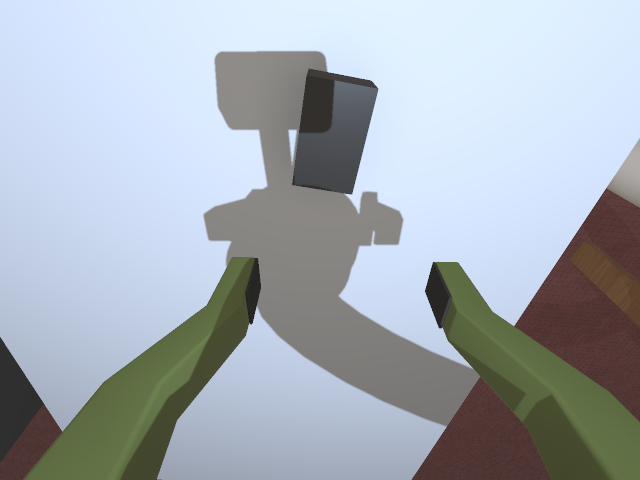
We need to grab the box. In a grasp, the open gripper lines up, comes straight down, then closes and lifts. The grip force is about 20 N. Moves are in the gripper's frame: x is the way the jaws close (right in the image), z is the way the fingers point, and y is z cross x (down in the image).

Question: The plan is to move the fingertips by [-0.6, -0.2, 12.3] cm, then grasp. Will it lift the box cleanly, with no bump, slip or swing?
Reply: Yes.
